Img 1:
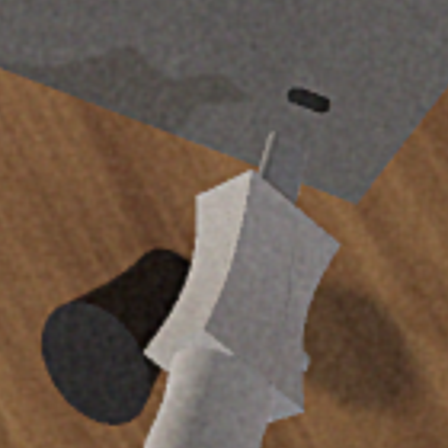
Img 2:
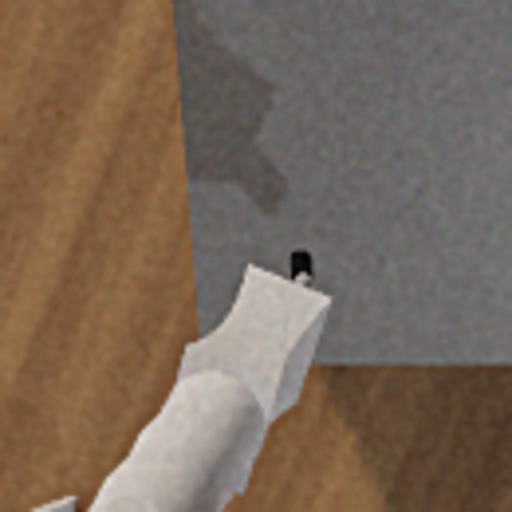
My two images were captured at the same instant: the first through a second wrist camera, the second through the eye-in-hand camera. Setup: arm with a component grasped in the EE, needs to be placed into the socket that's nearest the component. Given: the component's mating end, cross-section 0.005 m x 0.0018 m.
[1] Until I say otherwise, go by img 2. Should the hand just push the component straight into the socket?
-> No. Swing the component's back end 15 degrees right and 12 degrees away from the camera, pivoting on its leading end. Twist it 15 degrees counterclockwise, as seen from its back end. Shift the component 3.8 mm away from the camera. Then push it straight in.
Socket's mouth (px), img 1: [309, 100]
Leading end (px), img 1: [288, 145]
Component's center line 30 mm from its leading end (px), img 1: [213, 416]
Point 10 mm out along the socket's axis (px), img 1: [320, 164]
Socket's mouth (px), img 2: [301, 270]
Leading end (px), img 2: [300, 294]
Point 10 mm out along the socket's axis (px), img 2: [299, 329]
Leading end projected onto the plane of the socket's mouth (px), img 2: [302, 241]
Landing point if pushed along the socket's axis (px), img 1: [281, 87]
